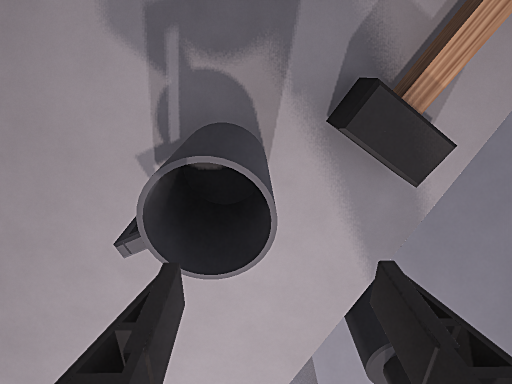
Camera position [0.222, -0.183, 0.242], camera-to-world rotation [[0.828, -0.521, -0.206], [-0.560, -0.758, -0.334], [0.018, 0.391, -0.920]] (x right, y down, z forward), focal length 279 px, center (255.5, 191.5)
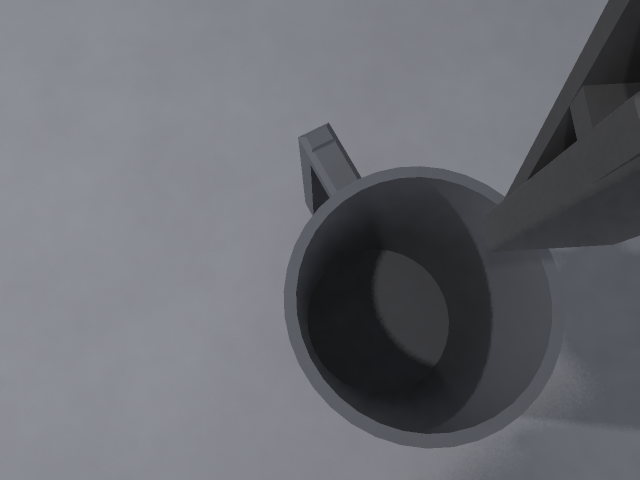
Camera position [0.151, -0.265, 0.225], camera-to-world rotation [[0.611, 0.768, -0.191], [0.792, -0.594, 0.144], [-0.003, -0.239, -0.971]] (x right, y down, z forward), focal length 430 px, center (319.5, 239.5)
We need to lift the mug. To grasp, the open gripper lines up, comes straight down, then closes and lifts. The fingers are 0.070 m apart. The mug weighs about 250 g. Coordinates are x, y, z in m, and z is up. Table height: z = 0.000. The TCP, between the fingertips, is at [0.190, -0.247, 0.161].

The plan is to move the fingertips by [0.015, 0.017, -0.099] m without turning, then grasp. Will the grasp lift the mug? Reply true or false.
false
